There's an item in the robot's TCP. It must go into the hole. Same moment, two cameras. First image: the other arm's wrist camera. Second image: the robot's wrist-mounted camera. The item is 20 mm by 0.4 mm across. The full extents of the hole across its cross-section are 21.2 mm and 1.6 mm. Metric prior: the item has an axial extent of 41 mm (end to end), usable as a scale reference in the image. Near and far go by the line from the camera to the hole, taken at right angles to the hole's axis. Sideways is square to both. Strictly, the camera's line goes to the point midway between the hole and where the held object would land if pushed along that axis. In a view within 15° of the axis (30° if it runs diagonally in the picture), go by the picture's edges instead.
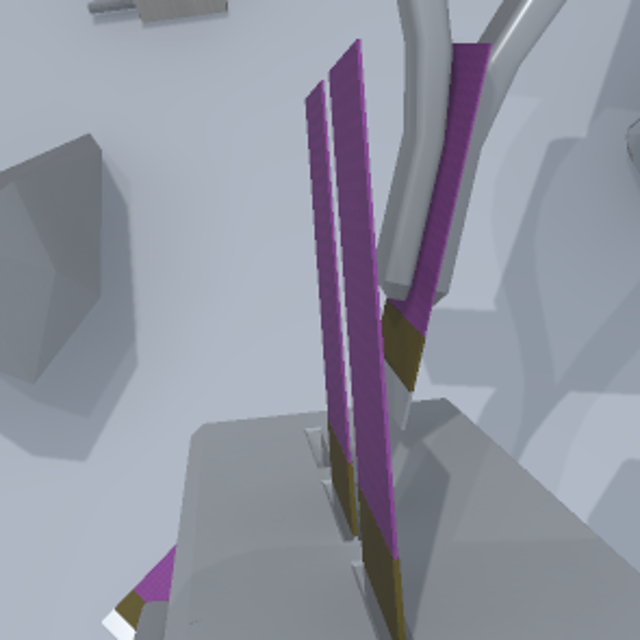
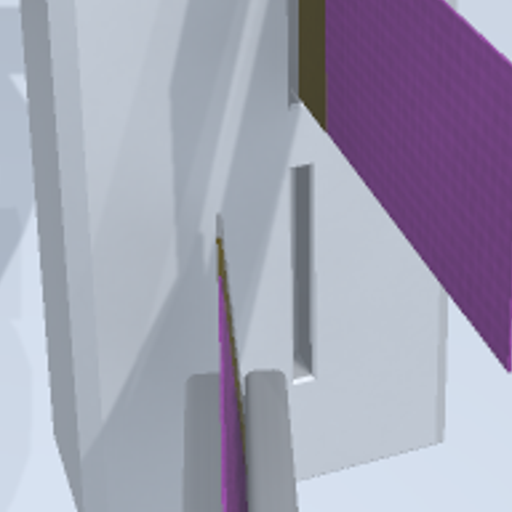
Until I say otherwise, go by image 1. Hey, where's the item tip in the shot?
(385, 403)
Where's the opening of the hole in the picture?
(320, 446)
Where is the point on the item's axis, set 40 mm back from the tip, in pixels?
(464, 52)
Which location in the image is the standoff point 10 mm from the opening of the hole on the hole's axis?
(313, 355)
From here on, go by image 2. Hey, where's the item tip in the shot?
(232, 325)
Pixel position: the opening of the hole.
(303, 276)
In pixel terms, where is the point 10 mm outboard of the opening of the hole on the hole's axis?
(345, 345)
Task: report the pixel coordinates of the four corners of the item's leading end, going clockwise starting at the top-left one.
(216, 219), (221, 218), (247, 427), (242, 427)
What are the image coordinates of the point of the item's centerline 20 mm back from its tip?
(237, 478)
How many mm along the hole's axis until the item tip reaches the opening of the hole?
4 mm
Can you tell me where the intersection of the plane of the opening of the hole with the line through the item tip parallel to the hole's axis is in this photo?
(218, 298)
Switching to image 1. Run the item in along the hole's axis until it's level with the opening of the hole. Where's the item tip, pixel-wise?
(387, 438)
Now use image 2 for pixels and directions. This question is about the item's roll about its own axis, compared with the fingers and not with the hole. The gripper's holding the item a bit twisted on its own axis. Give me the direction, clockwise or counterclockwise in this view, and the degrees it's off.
Counterclockwise, 4°
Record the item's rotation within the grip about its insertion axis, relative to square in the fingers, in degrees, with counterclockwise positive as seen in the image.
+4°
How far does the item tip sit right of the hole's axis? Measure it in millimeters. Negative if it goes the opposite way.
-7
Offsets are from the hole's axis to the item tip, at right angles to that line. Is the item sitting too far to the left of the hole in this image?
Yes
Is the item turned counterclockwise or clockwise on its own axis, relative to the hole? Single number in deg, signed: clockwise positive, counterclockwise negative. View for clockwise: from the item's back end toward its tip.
-4
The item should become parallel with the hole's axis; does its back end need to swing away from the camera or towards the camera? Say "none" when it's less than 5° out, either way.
Away
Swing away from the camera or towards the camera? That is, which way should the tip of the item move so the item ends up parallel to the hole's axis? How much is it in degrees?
Towards, 12°
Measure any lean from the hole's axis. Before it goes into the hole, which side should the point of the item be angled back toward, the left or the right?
It should be angled back toward the left.
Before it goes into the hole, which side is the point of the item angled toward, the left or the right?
It's angled toward the right.
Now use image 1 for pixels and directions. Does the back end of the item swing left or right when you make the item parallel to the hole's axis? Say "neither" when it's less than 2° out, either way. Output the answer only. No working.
Left
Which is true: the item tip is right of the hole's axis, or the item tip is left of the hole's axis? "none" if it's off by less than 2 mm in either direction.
Right
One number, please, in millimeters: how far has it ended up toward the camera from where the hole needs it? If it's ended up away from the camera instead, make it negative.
-1 mm
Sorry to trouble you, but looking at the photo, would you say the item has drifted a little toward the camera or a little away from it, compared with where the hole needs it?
away
